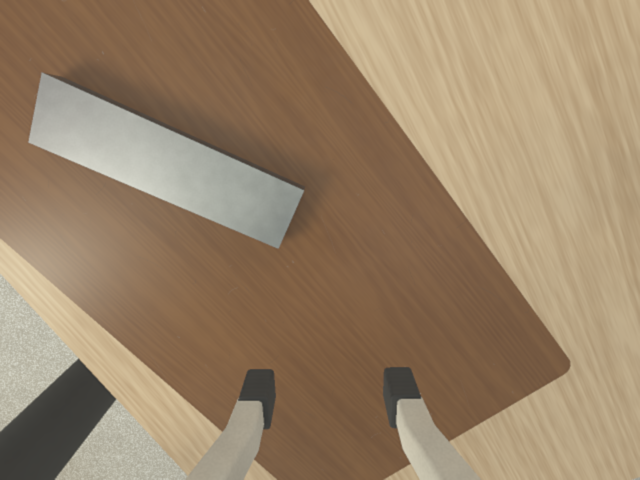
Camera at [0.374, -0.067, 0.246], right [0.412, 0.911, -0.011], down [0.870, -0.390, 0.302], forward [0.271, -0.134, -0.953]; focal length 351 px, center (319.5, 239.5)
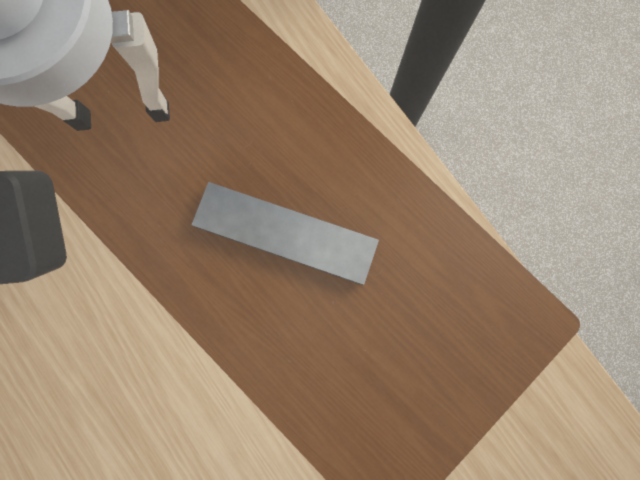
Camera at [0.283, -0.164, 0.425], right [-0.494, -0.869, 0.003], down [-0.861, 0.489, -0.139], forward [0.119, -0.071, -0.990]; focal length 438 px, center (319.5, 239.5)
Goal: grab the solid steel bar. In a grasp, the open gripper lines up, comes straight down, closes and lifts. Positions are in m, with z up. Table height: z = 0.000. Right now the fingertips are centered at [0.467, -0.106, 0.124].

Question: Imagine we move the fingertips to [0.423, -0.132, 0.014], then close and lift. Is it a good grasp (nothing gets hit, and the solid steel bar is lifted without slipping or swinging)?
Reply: No.

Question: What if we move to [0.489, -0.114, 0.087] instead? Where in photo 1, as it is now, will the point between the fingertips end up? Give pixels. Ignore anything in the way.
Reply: [330, 369]

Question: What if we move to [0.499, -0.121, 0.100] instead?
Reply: [326, 406]

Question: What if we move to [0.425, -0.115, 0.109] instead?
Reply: [270, 291]

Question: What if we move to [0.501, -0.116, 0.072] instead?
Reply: [334, 371]
